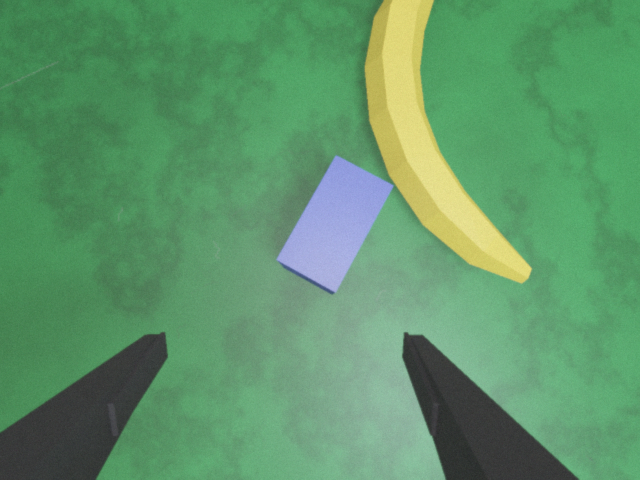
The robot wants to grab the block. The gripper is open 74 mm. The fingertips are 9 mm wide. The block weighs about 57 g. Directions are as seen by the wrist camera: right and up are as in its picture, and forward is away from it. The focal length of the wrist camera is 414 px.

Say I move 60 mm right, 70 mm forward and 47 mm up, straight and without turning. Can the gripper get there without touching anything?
No

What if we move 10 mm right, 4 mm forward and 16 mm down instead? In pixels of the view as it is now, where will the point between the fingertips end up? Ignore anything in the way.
(318, 389)

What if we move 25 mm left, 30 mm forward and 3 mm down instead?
(226, 332)
